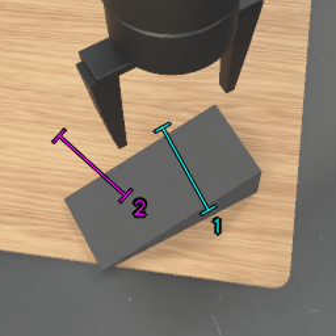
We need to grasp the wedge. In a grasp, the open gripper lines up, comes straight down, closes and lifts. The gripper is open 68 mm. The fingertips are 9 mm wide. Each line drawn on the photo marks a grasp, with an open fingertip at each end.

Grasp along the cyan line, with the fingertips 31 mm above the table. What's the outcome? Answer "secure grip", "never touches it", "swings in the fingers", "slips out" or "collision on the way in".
never touches it
